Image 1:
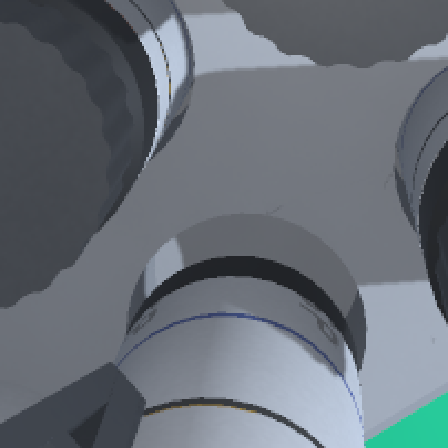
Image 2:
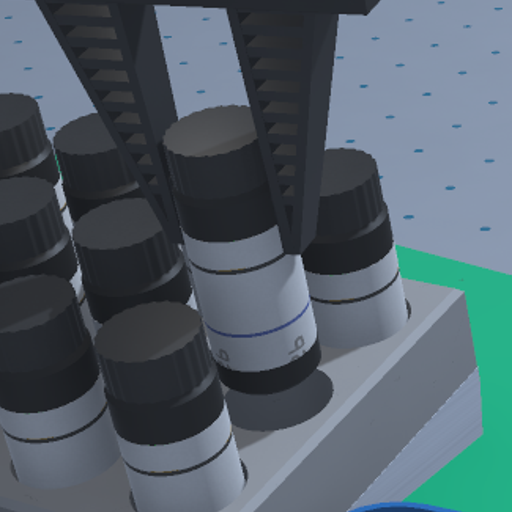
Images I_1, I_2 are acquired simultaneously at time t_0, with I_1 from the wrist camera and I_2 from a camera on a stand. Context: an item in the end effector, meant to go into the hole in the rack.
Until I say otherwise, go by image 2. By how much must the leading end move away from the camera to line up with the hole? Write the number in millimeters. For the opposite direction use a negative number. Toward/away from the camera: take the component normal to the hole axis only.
0
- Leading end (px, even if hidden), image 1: (240, 365)
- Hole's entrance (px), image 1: (246, 331)
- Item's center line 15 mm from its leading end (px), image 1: (230, 426)
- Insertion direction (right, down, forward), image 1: [0.02, -0.05, 1.00]
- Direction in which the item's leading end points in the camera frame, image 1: [0.02, -0.05, 1.00]
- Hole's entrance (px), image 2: (277, 397)
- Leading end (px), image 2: (270, 368)
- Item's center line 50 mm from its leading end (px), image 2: (233, 205)
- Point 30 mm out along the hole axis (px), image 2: (255, 303)
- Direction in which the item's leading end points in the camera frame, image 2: [0.12, 0.84, 0.52]
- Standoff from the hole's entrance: 9 mm
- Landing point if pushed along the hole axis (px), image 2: (277, 397)
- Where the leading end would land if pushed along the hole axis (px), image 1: (245, 333)
